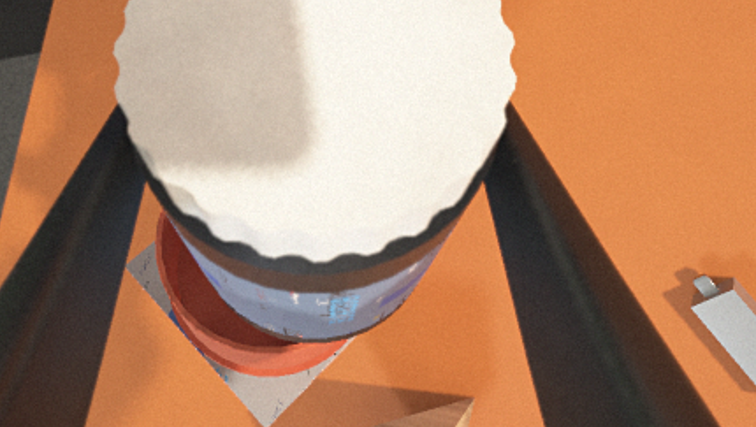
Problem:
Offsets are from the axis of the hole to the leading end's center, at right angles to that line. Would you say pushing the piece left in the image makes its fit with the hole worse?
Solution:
No
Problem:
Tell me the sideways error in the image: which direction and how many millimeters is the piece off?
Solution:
Right, 12.1 mm
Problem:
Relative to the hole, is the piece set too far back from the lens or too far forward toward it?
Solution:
Too far forward toward the lens, 3.0 mm.
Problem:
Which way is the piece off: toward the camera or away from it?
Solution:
Toward the camera, 3.0 mm.
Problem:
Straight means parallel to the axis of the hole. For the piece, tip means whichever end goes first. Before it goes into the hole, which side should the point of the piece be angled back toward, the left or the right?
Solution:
It should be angled back toward the left.
